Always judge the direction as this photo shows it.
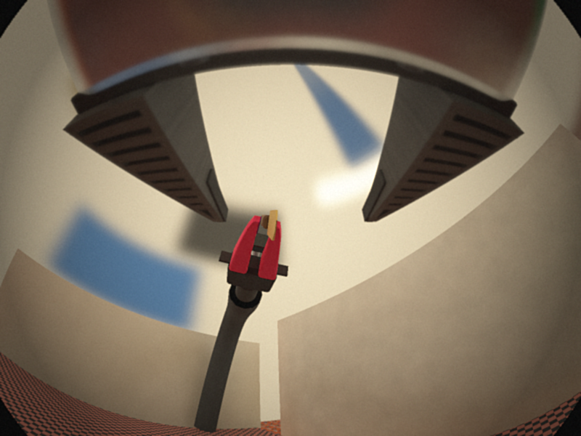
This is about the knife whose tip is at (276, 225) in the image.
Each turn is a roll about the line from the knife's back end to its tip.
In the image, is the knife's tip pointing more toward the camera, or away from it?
Toward
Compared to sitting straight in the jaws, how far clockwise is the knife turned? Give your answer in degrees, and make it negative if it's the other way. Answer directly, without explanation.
-6.9
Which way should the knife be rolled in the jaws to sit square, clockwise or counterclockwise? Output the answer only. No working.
Clockwise
